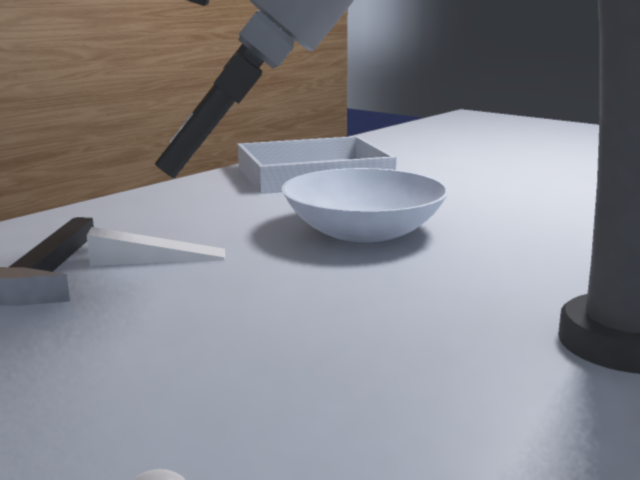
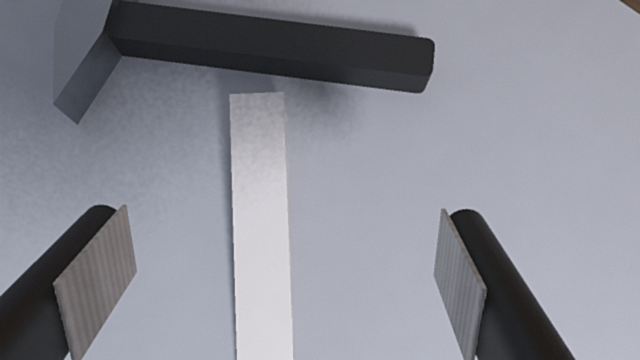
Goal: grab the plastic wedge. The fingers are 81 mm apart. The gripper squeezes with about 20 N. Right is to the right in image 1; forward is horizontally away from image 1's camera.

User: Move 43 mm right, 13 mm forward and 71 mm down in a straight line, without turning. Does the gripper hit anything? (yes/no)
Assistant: no
